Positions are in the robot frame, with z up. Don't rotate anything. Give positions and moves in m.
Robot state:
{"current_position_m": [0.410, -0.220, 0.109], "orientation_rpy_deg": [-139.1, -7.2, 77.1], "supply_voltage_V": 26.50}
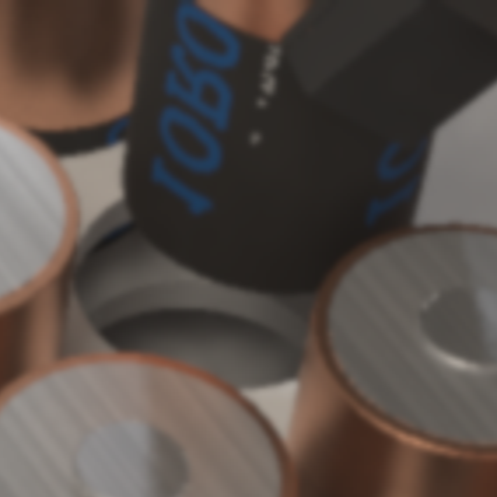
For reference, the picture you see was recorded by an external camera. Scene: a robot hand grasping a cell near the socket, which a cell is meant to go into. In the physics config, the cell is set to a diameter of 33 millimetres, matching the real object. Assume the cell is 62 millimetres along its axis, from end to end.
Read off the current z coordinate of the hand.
0.109 m

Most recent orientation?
[-139.1, -7.2, 77.1]
